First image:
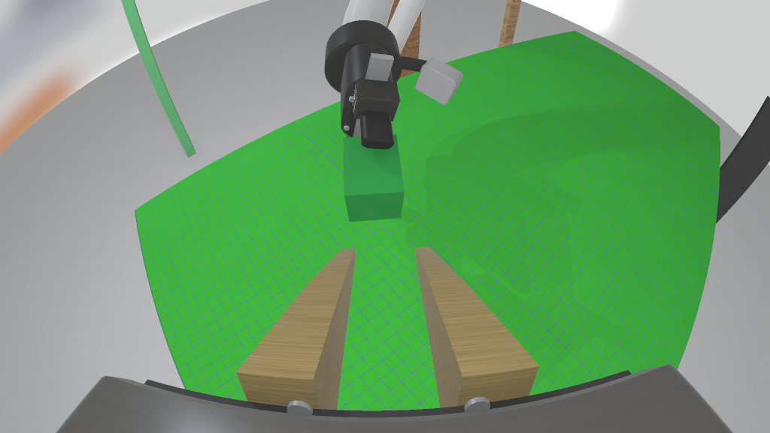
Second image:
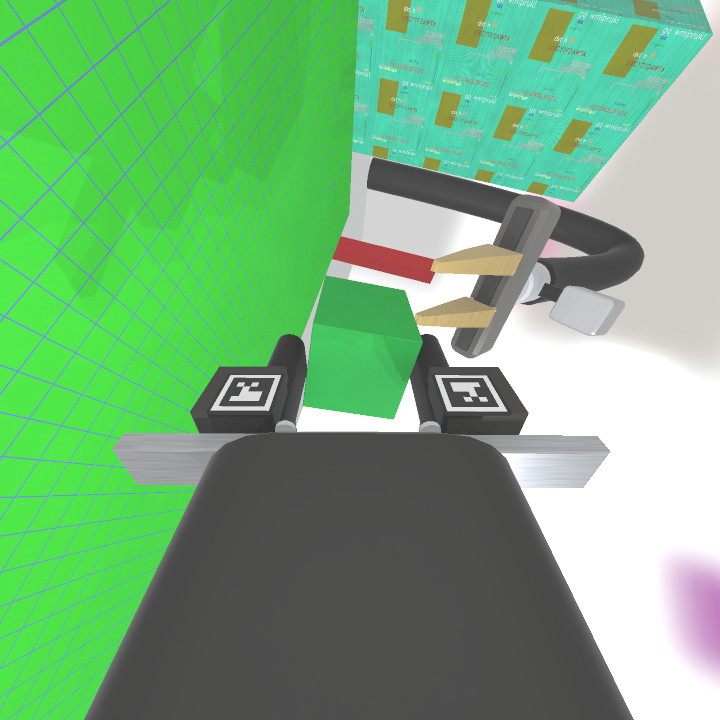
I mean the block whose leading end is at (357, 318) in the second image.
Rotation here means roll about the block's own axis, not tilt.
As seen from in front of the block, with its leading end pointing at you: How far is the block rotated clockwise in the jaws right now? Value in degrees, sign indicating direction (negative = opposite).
-11
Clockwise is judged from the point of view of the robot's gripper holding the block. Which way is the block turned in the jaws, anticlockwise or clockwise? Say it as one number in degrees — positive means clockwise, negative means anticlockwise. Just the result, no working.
11
